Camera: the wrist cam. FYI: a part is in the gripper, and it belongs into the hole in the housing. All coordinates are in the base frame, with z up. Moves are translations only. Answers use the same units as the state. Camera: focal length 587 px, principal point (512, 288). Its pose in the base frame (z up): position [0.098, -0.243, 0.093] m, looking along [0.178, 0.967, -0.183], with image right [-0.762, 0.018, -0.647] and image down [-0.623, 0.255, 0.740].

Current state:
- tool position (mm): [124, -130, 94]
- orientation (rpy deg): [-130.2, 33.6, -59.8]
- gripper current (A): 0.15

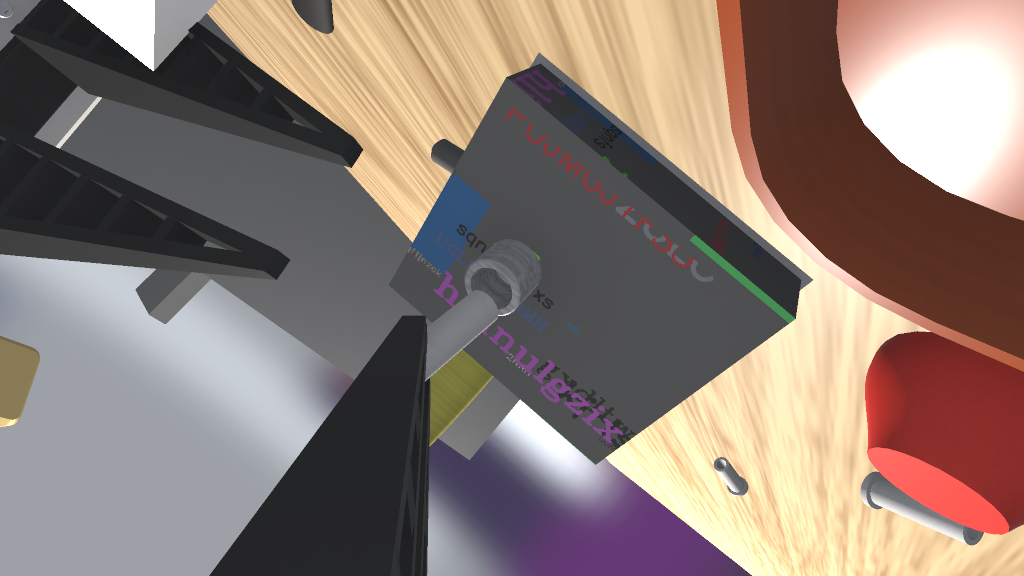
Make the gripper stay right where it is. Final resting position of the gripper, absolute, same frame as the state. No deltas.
[124, -130, 94]

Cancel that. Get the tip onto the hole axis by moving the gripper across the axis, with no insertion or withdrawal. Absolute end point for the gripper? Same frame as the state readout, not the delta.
[125, -132, 92]
